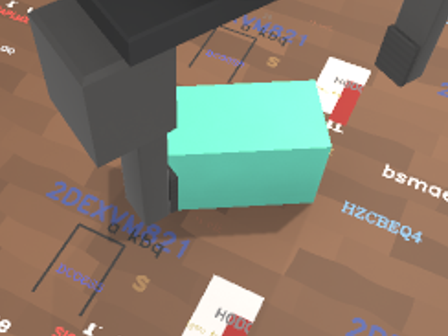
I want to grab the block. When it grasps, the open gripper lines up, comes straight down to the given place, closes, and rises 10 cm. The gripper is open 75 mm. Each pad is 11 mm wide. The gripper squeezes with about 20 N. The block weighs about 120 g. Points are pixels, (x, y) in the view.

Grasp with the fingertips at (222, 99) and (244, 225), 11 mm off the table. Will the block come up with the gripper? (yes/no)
yes
